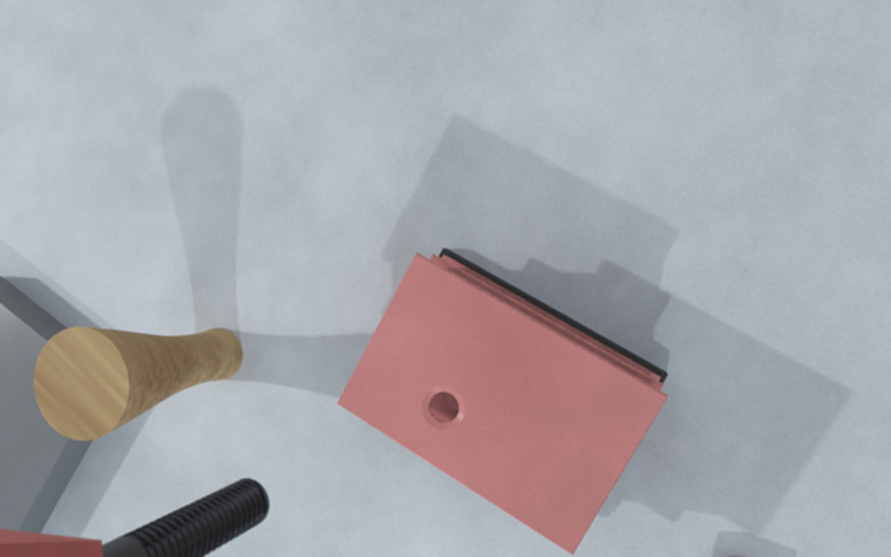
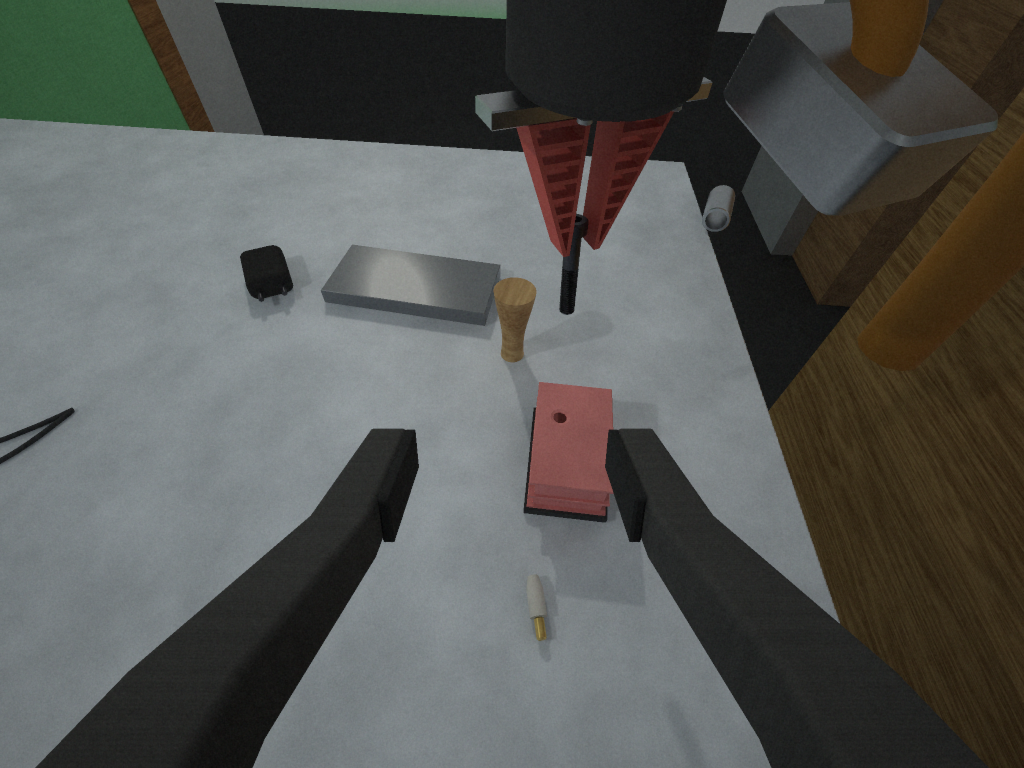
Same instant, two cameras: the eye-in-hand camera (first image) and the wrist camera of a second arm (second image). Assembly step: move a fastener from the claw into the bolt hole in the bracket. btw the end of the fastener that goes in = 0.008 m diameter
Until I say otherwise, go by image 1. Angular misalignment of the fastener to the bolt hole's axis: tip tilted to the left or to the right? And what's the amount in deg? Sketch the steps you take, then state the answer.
Tip at (250, 501)
20 mm back along its center line: (160, 549)
If it were straight, that would be at (173, 550)
The difference has a component of 13.6 px to the left
At about 6.46 px/mm, that's 13.6 / 6.46 = 2.1 mm
Its back end leans asin(2.1 / 20) = 6° that way, so its tip points to the right
=> Right, 6°
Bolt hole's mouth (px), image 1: (443, 408)
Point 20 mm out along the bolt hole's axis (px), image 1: (422, 424)
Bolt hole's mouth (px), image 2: (560, 416)
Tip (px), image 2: (566, 310)
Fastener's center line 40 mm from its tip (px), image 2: (572, 238)
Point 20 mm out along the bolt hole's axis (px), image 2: (564, 397)
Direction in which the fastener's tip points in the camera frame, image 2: [0.01, 0.70, 0.71]
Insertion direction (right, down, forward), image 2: [-0.03, 0.63, 0.78]
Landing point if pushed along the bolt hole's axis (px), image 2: (551, 402)
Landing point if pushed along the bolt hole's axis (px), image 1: (400, 406)
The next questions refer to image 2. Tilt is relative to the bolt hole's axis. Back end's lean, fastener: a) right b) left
b
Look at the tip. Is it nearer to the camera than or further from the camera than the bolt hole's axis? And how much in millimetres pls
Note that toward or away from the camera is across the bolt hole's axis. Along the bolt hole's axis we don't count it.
Further, 10.1 mm
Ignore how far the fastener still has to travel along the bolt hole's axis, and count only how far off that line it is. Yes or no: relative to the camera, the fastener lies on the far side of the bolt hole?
Yes
